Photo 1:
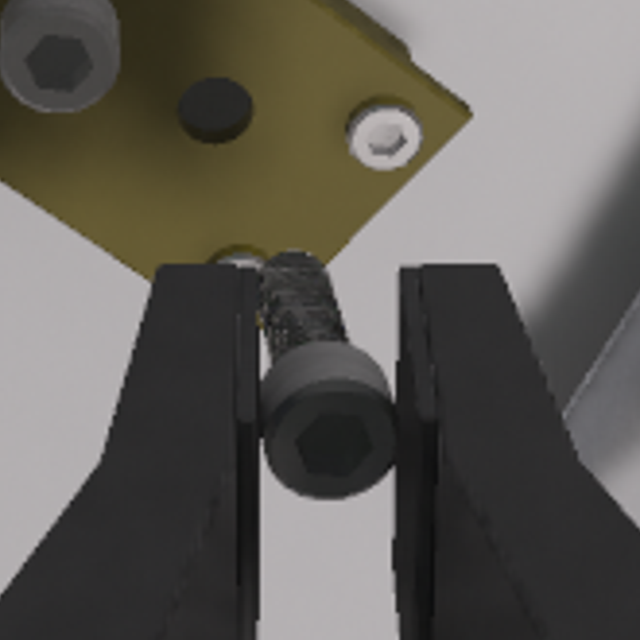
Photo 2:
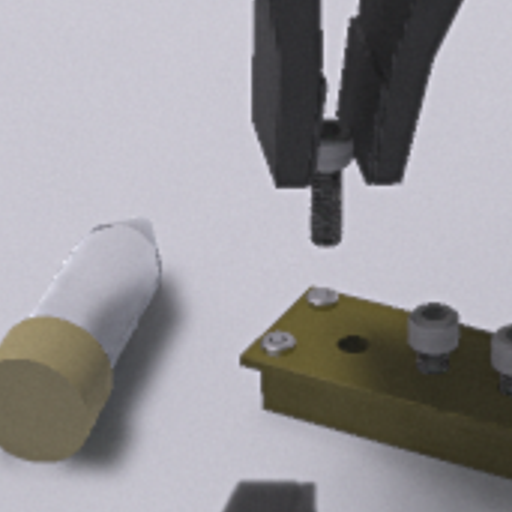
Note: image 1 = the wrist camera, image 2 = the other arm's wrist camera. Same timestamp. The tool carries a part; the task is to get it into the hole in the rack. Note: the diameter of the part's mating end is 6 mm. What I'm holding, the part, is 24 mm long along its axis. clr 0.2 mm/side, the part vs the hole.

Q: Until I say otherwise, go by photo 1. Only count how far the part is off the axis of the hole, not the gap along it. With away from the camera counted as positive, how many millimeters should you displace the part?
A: -4 mm

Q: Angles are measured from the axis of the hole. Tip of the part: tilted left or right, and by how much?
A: Left by 2°

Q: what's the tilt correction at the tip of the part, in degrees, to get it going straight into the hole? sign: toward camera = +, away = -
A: +6°

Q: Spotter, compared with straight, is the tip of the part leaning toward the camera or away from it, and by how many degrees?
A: Away from the camera, 6°

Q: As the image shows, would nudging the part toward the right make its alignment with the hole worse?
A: Yes
